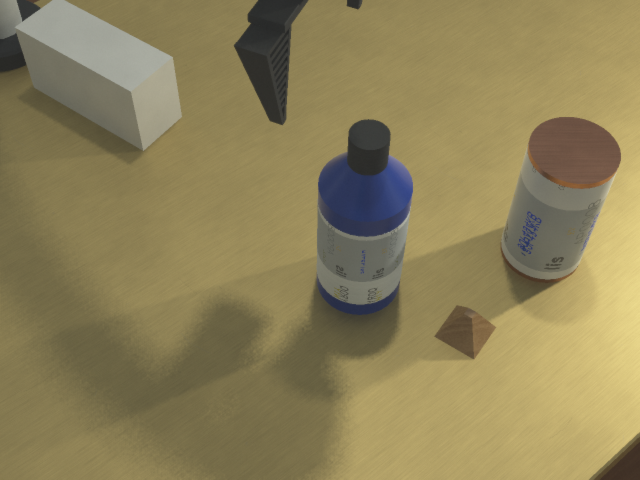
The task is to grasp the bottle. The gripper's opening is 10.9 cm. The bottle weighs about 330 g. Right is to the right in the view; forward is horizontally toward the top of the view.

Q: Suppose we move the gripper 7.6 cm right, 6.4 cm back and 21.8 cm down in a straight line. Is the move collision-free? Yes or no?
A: No
